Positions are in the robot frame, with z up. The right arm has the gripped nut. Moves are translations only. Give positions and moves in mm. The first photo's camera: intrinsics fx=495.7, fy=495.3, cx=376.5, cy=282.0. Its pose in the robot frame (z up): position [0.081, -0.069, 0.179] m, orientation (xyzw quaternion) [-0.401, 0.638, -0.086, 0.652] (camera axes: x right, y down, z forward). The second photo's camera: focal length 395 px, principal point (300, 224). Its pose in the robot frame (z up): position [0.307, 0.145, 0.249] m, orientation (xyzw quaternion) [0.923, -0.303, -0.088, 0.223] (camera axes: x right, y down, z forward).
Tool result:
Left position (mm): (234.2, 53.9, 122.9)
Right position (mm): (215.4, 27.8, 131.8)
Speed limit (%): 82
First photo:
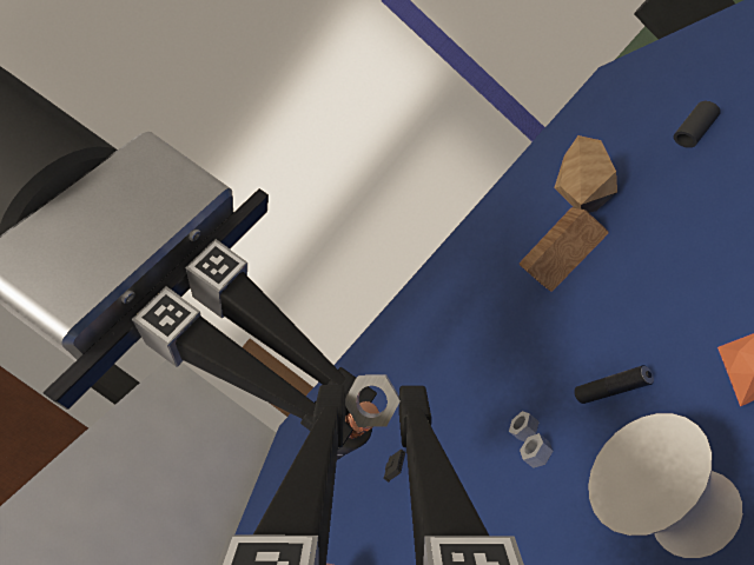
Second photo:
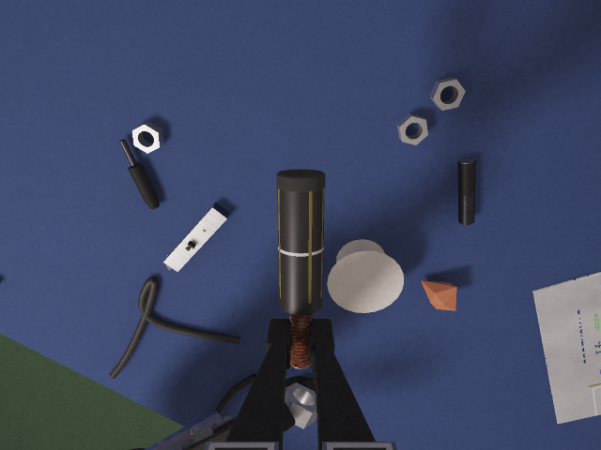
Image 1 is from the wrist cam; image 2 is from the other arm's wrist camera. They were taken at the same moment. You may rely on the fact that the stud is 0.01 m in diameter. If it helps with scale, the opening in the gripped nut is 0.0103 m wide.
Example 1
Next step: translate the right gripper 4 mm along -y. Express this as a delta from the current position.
(0.0, -4.0, 0.0)
